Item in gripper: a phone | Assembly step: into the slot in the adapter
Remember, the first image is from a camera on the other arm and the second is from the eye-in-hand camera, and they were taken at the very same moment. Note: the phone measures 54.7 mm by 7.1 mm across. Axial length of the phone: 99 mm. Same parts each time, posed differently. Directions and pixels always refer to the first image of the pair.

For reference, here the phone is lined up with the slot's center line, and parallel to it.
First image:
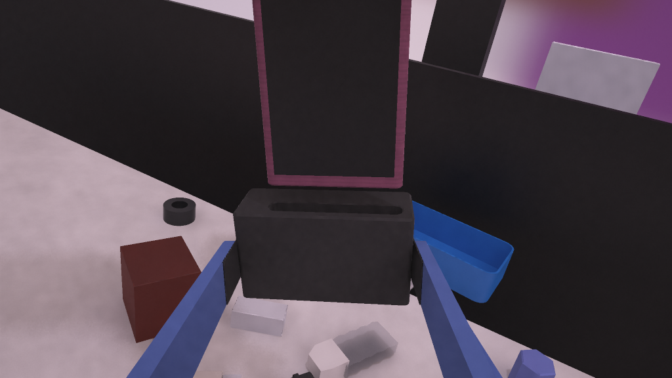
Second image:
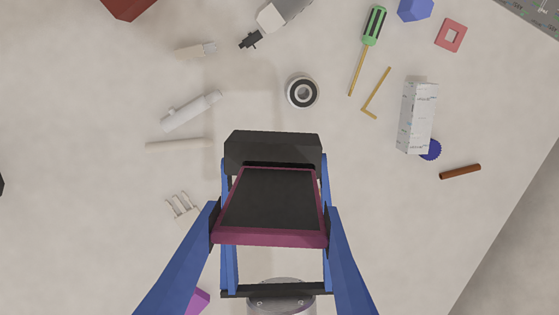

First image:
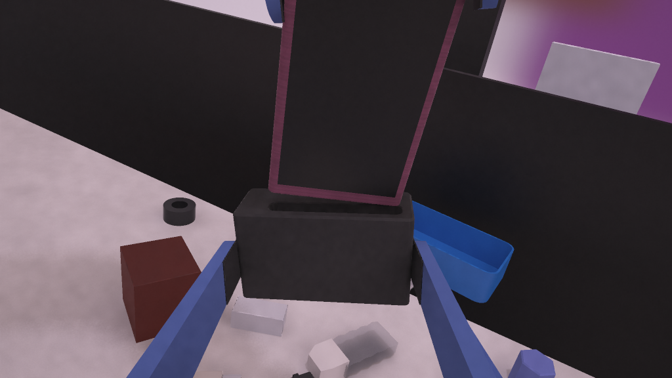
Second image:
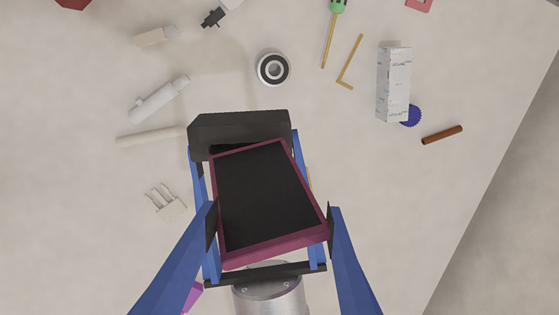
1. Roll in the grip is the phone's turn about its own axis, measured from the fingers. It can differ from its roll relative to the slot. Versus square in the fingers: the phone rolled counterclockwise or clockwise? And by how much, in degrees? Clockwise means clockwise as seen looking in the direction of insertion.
11° counterclockwise
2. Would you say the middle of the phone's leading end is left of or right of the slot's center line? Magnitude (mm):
0.1 mm right
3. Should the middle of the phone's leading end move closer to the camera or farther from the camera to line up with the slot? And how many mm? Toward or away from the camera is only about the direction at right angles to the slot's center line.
0.4 mm closer
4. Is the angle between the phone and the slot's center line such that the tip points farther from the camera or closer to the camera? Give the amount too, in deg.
13° farther
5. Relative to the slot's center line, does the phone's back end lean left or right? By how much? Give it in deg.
10° right
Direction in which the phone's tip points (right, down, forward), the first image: [-0.17, 0.80, 0.58]

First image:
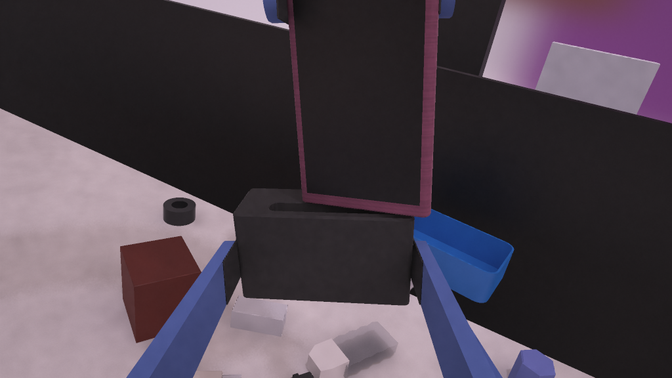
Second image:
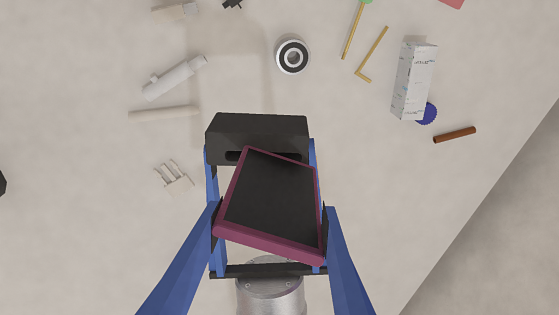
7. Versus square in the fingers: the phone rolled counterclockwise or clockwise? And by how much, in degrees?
17° clockwise
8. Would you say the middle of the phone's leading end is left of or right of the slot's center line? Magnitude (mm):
11.9 mm right
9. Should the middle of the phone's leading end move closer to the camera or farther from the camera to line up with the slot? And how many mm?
1.9 mm farther
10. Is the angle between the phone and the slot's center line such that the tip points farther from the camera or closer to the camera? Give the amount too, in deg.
2° closer
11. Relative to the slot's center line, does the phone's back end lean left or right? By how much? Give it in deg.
2° left
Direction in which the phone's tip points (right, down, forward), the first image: [0.04, 0.93, 0.36]

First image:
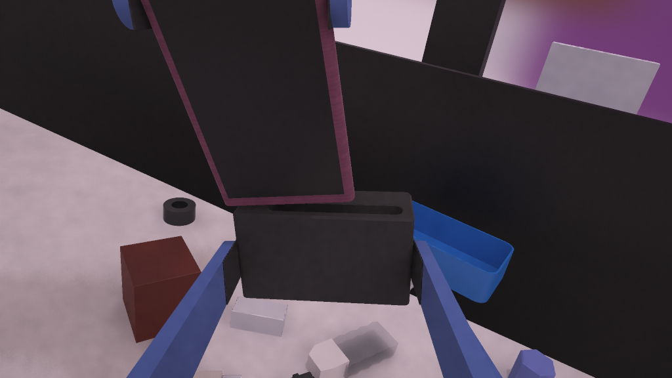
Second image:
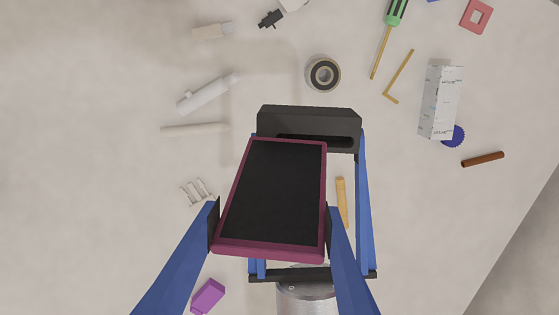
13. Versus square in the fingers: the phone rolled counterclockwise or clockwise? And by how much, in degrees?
1° counterclockwise
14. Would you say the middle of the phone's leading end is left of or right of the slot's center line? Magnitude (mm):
18.9 mm left
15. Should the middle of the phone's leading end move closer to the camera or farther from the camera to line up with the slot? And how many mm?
2.0 mm closer
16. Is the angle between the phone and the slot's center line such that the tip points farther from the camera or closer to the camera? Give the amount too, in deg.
18° farther
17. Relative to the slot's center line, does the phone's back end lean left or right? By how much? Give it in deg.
7° left
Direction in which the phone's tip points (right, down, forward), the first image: [0.11, 0.74, 0.66]

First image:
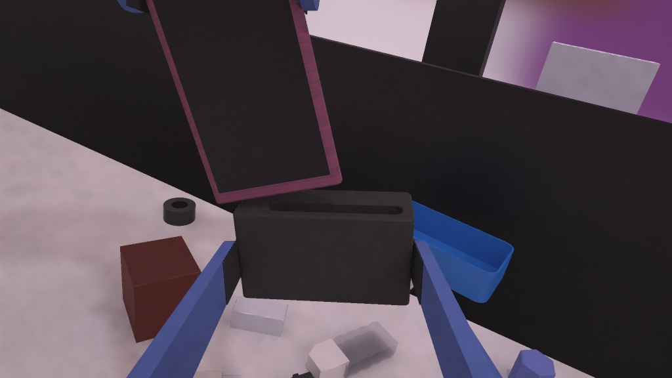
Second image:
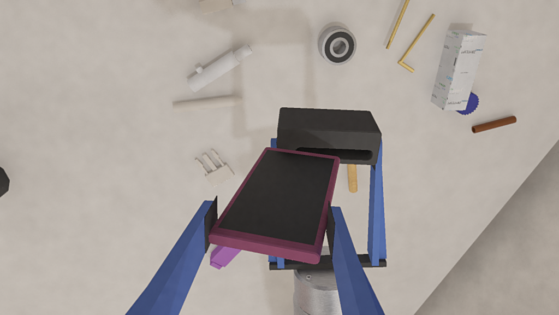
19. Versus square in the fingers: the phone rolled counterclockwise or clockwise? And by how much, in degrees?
0°
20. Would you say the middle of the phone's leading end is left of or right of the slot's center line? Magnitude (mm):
23.1 mm left
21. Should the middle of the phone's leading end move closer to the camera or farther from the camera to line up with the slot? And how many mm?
5.0 mm closer
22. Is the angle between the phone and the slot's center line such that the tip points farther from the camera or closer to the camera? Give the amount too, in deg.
3° closer
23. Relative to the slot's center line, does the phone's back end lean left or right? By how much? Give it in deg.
11° left
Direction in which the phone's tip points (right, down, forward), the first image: [0.21, 0.91, 0.36]
